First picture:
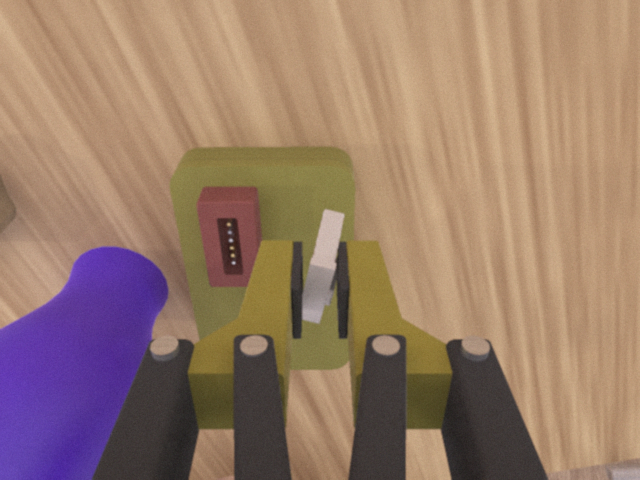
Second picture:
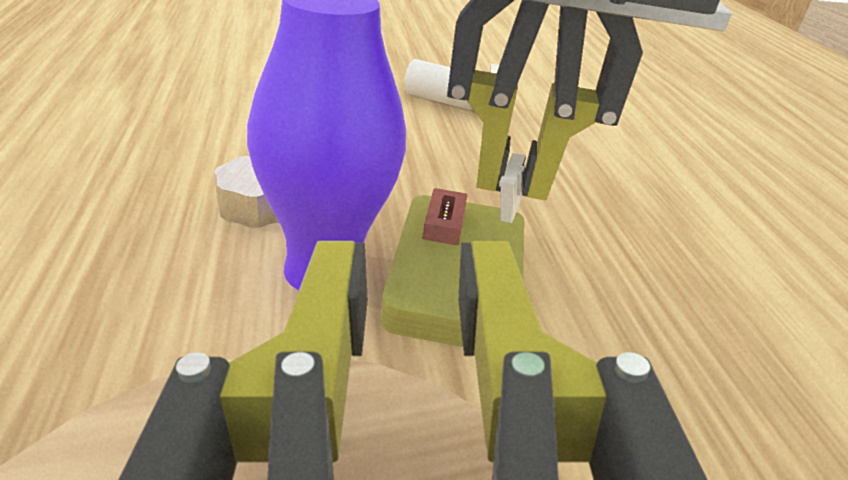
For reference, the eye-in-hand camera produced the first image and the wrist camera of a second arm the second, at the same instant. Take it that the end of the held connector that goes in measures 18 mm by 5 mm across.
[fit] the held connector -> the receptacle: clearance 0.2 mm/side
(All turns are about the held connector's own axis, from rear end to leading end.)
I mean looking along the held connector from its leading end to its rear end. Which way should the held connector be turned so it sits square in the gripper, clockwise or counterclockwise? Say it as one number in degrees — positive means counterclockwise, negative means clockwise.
-10
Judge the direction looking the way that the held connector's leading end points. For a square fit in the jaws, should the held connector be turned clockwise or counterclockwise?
counterclockwise
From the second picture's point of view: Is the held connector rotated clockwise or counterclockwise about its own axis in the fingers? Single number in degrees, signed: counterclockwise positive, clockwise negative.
-10
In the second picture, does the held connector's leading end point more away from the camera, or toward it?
away
